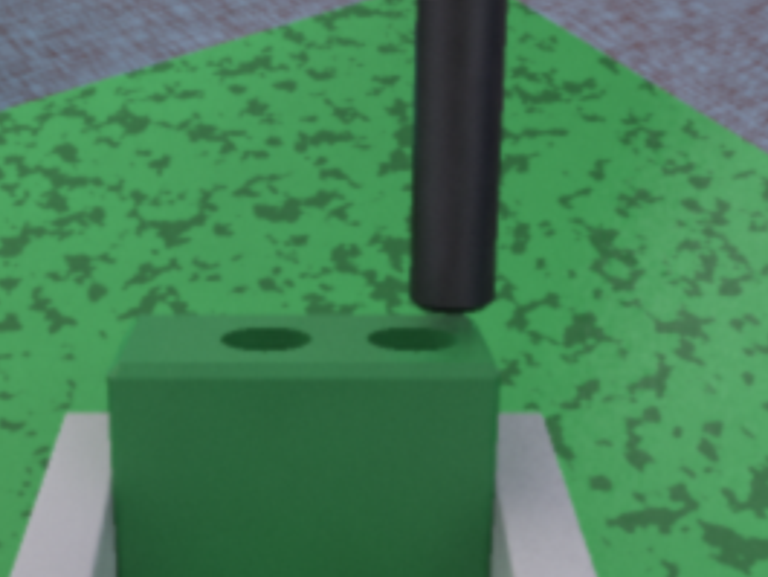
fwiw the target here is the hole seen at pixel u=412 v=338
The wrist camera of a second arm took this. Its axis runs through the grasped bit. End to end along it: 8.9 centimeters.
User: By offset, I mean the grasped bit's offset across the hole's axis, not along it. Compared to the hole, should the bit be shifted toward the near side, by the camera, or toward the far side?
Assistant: Toward the near side, 8 mm.

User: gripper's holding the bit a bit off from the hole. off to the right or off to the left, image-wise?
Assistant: to the right
